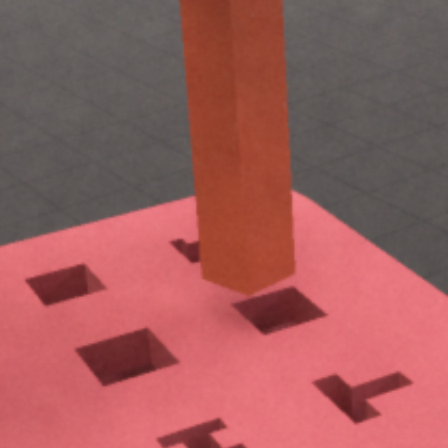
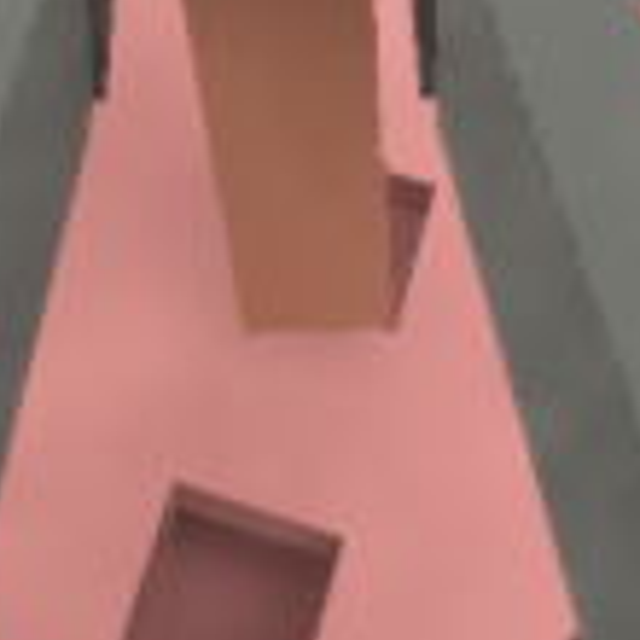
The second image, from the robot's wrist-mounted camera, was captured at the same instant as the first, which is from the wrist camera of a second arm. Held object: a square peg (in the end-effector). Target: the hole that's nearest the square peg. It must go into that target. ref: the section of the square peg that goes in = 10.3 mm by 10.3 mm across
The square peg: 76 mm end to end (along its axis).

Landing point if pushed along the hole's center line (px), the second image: [316, 295]
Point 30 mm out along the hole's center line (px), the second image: [346, 61]

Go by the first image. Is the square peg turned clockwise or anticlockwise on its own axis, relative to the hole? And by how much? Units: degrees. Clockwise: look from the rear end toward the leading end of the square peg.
Anticlockwise, 18°

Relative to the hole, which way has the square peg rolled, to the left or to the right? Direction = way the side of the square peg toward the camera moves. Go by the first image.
Right
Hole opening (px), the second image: [341, 234]
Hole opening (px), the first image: [279, 309]
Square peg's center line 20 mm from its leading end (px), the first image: [240, 154]

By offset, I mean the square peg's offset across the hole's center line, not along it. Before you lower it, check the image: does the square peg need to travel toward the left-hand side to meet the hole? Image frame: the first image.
No
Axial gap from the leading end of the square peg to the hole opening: 7.3 mm

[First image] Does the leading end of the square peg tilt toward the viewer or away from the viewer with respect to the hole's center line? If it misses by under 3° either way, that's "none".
Toward

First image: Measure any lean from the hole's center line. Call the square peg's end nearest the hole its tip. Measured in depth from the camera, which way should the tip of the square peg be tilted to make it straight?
Away from the camera

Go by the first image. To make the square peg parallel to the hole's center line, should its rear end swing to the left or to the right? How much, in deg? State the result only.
0°
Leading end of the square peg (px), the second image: [316, 258]
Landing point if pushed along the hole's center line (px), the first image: [250, 316]
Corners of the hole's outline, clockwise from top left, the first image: [230, 304], [293, 285], [328, 315], [264, 335]
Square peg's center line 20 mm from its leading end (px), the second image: [301, 133]
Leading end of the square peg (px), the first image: [248, 276]

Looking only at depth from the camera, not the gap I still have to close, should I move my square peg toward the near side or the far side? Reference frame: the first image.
Toward the far side.

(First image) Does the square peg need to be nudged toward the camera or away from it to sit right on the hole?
Away from it
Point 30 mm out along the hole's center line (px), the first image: [271, 134]

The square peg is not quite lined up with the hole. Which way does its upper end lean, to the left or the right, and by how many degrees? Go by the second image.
To the left, 3°

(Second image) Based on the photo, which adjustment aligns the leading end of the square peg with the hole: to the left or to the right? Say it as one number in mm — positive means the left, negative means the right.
-1.7

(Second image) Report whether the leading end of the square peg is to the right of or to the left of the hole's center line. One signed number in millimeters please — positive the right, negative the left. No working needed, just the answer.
-1.7
